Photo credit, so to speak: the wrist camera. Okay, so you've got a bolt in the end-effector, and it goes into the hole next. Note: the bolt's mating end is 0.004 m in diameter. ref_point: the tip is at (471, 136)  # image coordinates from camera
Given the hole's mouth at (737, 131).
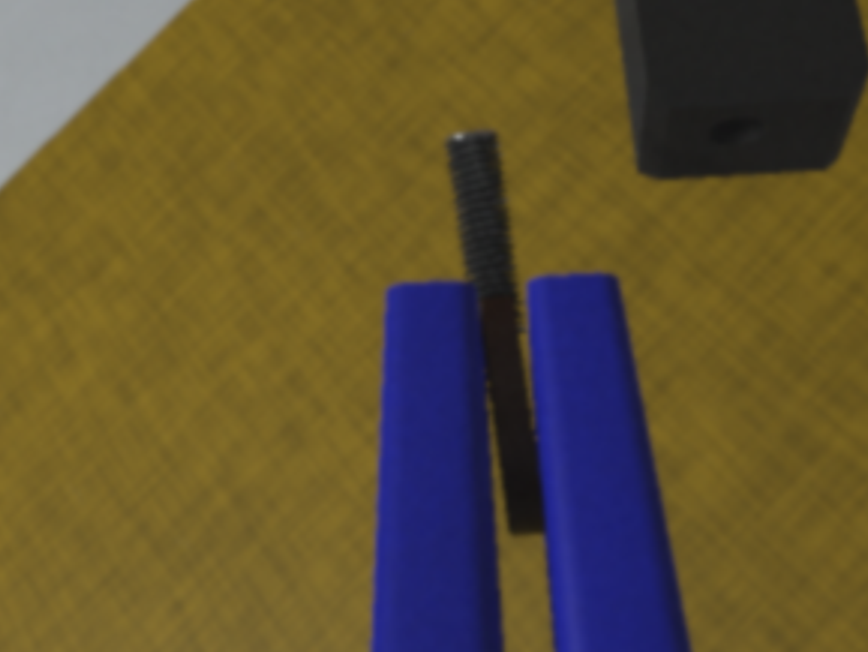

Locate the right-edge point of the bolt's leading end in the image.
(500, 132)
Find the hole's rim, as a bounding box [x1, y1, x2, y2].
[707, 118, 767, 145]
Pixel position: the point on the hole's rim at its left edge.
(707, 134)
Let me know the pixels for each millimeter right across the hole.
14.2
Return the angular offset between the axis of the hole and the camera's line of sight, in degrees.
64
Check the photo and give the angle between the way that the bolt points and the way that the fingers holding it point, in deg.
18
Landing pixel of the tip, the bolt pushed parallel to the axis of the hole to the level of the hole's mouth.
(469, 104)
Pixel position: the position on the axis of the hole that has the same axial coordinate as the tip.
(742, 163)
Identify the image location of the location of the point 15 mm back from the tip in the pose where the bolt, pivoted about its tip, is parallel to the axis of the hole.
(485, 346)
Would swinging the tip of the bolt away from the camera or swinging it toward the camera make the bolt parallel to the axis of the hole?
Away
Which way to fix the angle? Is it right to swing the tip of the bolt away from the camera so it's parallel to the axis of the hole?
Yes
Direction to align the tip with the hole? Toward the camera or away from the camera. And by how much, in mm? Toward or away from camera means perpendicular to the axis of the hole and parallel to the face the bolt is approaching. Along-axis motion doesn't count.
8.6 mm away
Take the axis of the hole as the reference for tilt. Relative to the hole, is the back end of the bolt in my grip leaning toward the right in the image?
Yes
